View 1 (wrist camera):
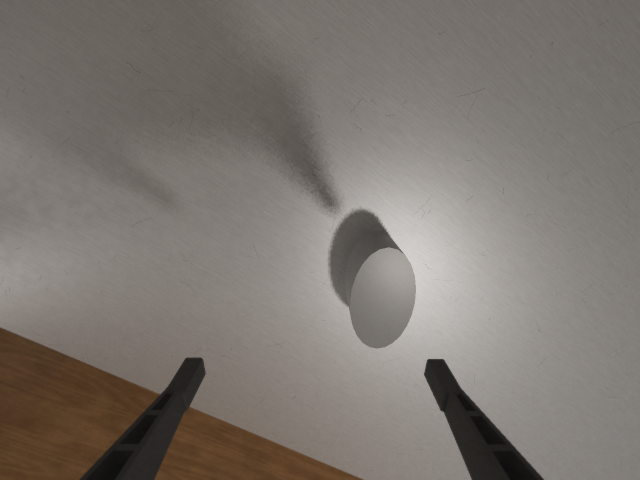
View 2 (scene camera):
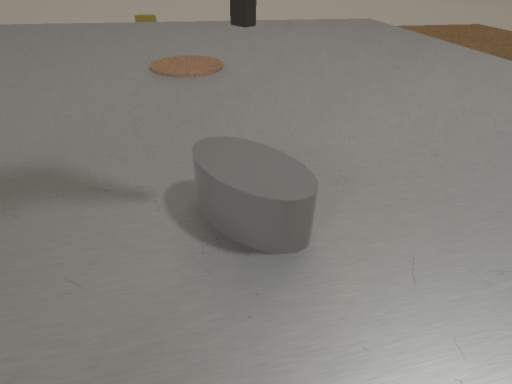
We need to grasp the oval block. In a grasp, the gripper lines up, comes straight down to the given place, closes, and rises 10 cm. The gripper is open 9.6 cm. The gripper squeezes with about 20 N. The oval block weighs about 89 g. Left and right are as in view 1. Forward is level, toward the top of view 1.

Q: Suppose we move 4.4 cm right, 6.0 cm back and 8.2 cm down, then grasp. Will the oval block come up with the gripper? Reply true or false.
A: false

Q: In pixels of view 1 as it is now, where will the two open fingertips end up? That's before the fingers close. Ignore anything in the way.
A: (311, 339) and (427, 340)

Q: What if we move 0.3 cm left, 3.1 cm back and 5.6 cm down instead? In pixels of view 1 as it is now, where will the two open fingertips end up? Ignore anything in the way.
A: (241, 333) and (381, 334)

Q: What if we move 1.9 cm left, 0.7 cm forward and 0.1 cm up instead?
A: (156, 353) and (383, 354)
